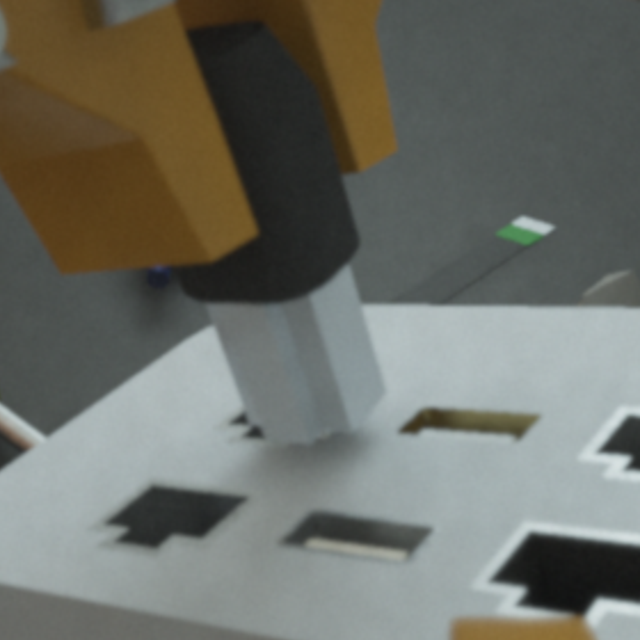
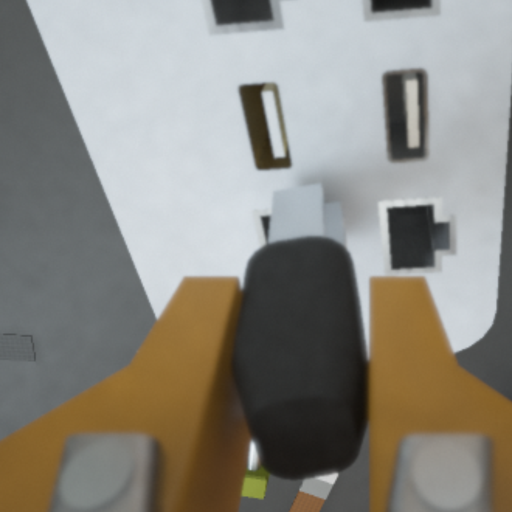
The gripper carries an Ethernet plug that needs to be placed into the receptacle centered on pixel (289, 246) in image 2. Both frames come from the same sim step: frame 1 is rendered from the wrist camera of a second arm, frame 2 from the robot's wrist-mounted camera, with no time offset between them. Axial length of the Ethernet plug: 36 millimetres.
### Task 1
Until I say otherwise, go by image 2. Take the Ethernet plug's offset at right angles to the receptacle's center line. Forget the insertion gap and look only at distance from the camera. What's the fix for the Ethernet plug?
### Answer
Move it away from the camera.

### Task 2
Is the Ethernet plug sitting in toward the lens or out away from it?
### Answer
in

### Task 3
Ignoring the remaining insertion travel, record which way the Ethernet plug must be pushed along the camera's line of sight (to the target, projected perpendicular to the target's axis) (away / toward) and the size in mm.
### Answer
Away, 6.8 mm

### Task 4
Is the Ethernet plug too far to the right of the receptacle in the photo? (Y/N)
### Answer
Y

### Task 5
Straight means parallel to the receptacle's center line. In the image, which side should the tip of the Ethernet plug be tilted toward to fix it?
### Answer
Right

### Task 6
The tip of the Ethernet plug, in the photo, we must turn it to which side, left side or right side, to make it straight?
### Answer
right

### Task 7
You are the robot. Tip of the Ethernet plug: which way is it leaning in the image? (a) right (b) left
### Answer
b

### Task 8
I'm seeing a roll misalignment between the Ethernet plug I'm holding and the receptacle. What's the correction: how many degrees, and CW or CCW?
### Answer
2° CW

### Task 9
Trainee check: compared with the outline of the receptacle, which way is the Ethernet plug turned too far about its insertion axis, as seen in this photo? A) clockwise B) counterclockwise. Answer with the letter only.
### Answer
B

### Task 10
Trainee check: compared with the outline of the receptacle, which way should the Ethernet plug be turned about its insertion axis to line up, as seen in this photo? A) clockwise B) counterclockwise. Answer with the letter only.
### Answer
A

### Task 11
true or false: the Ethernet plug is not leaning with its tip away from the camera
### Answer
false
